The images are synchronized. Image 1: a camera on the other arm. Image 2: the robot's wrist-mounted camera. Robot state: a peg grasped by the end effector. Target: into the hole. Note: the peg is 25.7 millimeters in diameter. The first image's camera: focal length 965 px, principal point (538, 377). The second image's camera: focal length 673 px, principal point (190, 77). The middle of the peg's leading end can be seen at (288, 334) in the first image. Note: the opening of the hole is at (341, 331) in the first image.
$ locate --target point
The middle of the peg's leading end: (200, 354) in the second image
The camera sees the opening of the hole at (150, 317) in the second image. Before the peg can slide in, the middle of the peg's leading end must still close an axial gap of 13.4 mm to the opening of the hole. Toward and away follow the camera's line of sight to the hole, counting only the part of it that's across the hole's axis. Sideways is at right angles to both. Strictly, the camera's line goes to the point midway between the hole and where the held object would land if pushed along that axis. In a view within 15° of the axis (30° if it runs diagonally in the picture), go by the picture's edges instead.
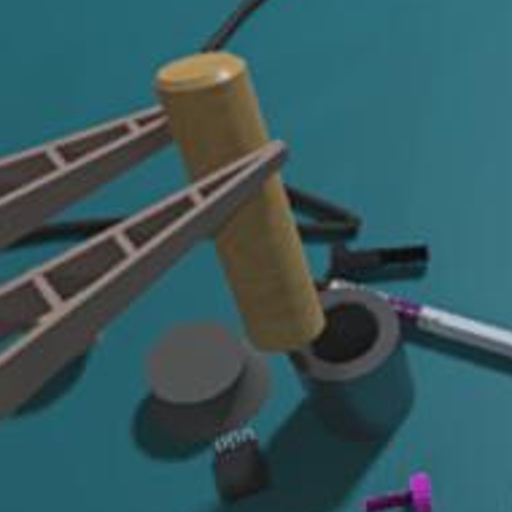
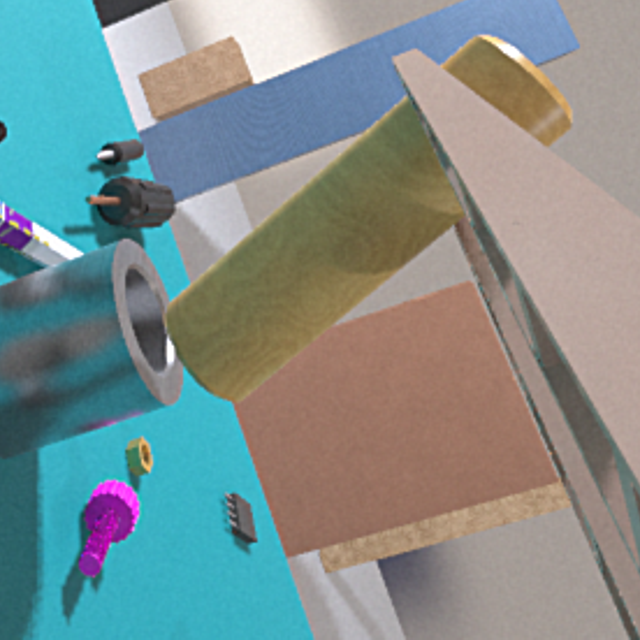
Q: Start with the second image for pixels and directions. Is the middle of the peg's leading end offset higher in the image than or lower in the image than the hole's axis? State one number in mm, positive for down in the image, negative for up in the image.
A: 11.3
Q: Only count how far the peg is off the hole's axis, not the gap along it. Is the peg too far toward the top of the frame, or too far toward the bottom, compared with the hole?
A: Too far toward the bottom
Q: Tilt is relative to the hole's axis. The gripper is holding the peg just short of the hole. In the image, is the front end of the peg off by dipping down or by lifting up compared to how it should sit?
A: down
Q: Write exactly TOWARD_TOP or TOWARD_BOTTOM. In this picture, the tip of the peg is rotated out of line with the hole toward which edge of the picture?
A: TOWARD_BOTTOM
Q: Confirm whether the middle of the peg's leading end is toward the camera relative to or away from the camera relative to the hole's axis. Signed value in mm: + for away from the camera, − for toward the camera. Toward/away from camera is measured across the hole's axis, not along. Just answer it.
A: -13.2
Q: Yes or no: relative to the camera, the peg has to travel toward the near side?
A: No
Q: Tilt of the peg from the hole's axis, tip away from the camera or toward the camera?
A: away
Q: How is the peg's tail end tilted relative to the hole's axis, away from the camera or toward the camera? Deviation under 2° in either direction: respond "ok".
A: toward
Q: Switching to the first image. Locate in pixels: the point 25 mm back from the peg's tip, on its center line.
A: (266, 270)
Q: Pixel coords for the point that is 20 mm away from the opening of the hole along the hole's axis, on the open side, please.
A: (329, 297)
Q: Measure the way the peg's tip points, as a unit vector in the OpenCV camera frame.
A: [0.12, 0.79, 0.60]
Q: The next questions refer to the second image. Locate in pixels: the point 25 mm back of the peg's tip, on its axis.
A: (283, 283)
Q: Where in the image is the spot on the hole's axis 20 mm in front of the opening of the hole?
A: (223, 291)
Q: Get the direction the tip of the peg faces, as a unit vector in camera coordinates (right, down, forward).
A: [-0.72, 0.68, 0.15]
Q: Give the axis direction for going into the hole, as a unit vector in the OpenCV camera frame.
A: [-0.91, 0.37, 0.16]
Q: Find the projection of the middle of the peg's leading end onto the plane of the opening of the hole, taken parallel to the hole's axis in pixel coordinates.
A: (145, 372)
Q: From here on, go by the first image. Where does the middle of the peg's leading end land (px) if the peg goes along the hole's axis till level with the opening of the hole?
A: (297, 356)
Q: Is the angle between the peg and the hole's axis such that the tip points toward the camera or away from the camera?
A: toward
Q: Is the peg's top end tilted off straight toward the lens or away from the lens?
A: Away from the lens, 20 degrees.
